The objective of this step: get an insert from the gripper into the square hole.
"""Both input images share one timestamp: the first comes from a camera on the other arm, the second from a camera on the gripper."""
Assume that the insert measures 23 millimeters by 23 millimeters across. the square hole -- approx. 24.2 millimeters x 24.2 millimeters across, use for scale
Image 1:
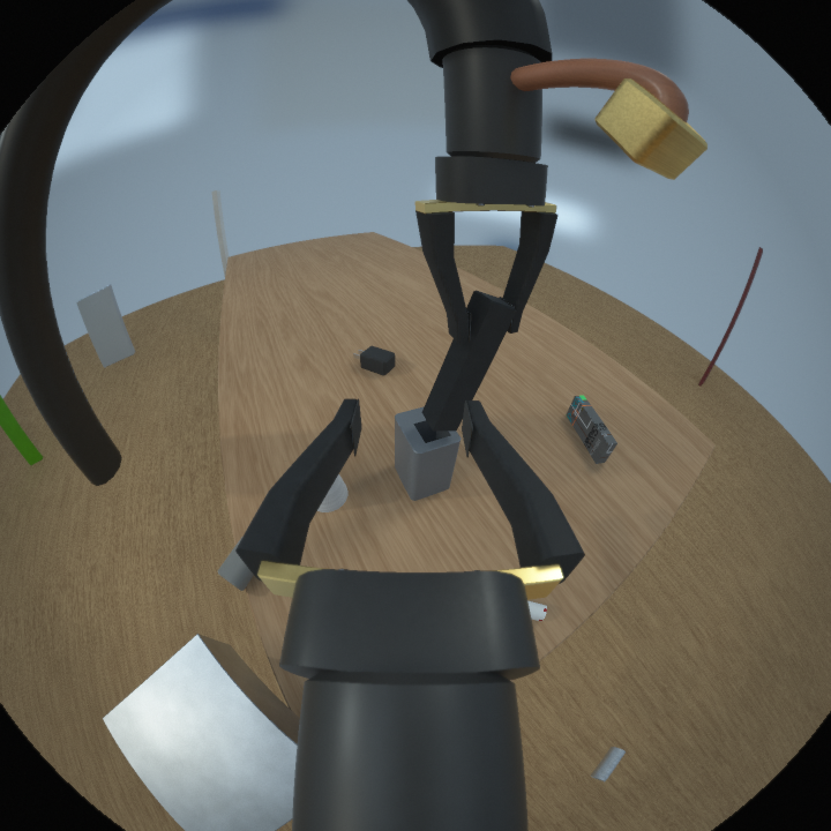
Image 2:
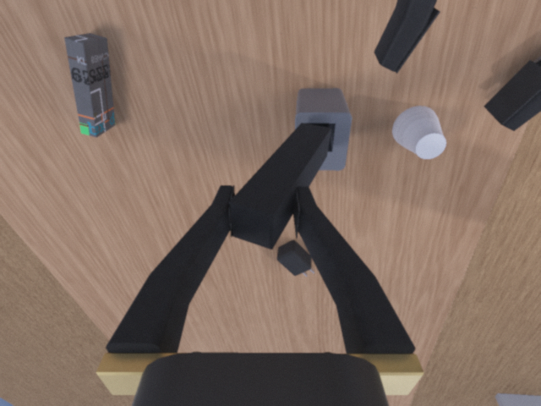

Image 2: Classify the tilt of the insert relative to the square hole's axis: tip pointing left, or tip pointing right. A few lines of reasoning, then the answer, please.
Tip at (314, 139)
50 mm back along its center line: (292, 169)
If it were straight, that would be at (316, 171)
The difference has a component of 24.2 px left
At about 1.59 px/mm, that's 24.2 / 1.59 = 15.2 mm
Its back end leans asin(15.2 / 50) = 18° that way, so its tip points right
Final answer: right
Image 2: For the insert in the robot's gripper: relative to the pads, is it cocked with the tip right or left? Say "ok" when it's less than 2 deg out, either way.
right
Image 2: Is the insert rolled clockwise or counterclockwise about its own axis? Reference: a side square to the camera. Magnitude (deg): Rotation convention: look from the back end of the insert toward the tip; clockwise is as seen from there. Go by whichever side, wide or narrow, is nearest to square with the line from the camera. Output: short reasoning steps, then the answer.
Across its tip, its midline runs from (302, 136) to (328, 141)
Square to the camera, that would run from (304, 131) to (325, 147)
So it's rolled about 27° counterclockwise
Final answer: 27 deg counterclockwise
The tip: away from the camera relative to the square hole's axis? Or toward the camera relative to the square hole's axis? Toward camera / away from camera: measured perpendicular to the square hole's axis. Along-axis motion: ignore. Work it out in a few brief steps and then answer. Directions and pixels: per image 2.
Image 2: tip at (314, 139), square hole at (318, 137)
Image 1: tip at (438, 422), square hole at (432, 429)
Let g be the gap along the axis, d the offset away from image 2's camera, and s the offset to the right in image 2
s ≈ -2.9 mm
In image 2 it looks 0.6 mm out along the axis: 0.4 g + 0.92 d + 0.01 s = 0.6
In image 1 it looks 6.2 mm out along the axis: 0.71 g + 0.55 d - 0.44 s = 6.2
Solving: g = 9.7 mm, d = -3.5 mm
Final answer: toward
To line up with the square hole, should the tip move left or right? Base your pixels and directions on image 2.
right
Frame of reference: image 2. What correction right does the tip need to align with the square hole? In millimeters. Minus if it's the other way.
2.9
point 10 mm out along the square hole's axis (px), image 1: (433, 421)
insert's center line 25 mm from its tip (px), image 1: (450, 398)
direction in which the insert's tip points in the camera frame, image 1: [-0.33, 0.77, 0.54]
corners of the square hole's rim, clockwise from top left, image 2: (304, 123), (335, 123), (332, 151), (302, 151)
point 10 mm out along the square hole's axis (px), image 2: (319, 143)
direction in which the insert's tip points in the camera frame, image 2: [0.40, -0.56, 0.73]
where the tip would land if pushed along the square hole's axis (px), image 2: (314, 134)
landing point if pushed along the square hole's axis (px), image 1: (437, 431)
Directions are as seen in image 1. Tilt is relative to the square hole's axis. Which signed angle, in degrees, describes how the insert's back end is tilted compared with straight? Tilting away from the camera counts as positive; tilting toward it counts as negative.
+10°
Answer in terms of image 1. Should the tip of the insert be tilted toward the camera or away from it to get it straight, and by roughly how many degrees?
Away from the camera, 10°
